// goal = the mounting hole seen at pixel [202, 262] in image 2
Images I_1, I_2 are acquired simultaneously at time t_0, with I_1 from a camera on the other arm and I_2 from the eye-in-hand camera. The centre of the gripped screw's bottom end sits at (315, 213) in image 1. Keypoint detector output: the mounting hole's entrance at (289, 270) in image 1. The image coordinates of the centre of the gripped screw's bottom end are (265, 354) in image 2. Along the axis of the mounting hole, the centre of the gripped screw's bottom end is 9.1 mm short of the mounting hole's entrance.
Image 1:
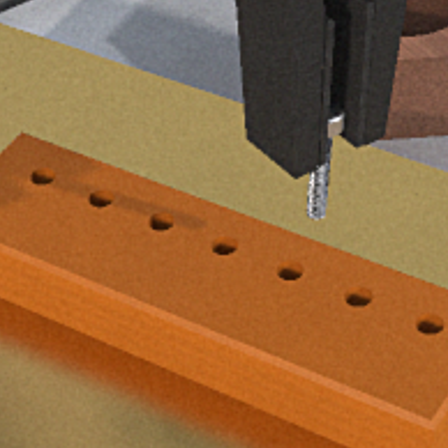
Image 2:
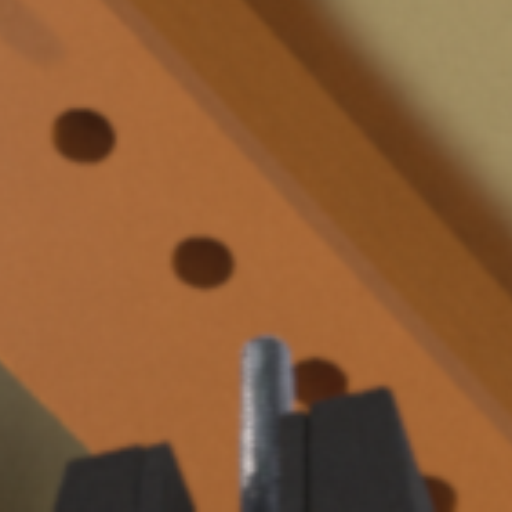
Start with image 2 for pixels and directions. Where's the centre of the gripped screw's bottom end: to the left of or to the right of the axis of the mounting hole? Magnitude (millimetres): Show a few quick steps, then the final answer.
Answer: Tip at (265, 354), mounting hole at (202, 262)
Gap along the axis ≈ 9.1 mm
Pushed straight in, it lands at (279, 249)
Its miss has a component of 73.8 px right
Scale that way ≈ 15.35 px/mm
Offset = 73.8 / 15.35 = 4.8 mm
=> 4.8 mm right

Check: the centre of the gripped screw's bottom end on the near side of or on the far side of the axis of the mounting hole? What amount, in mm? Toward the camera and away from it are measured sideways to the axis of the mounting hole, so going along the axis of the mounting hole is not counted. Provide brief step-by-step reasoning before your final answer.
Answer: Image 2: tip at (265, 354), mounting hole at (202, 262)
Image 1: tip at (315, 213), mounting hole at (289, 270)
Let g be the gap along the axis, d the offset away from image 2's camera, and s the offset to the right in image 2
s ≈ 4.8 mm
In image 2 it looks 4.2 mm out along the axis: 0.65 g + 0.76 d - 0.03 s = 4.2
In image 1 it looks 8.5 mm out along the axis: 0.69 g - 0.71 d + 0.14 s = 8.5
Solving: g = 9.2 mm, d = -2.1 mm
=> 2.1 mm to the near side

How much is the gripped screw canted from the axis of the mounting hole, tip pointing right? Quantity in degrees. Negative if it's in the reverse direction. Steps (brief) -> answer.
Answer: Tip at (265, 354)
10 mm back along its center line: (267, 491)
If it were straight, that would be at (247, 495)
The difference has a component of 19.2 px right
At about 19.05 px/mm, that's 19.2 / 19.05 = 1.0 mm
Its back end leans asin(1.0 / 10) = 6° that way, so its tip points left
=> -6

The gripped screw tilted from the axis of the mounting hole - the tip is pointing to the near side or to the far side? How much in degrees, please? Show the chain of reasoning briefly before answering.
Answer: Tip at (265, 354)
10 mm back along its center line: (267, 491)
If it were straight, that would be at (247, 495)
The difference has a component of 7.4 px to the near side
At about 14.72 px/mm, that's 7.4 / 14.72 = 0.5 mm
Its back end leans asin(0.5 / 10) = 3° that way, so its tip points to the far side
=> 3° to the far side

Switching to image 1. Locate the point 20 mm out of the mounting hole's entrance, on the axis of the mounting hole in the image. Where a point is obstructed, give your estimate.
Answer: (285, 175)

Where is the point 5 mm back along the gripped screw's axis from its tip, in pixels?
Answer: (318, 188)

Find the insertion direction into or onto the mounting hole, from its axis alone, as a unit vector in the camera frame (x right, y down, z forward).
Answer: [0.09, 0.66, 0.74]

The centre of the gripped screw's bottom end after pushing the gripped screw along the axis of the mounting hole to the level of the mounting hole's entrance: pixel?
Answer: (316, 255)

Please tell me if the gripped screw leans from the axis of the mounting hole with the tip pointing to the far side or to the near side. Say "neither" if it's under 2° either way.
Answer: near side

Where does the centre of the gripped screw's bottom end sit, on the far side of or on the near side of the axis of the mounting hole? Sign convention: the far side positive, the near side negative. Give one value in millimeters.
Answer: 3.0
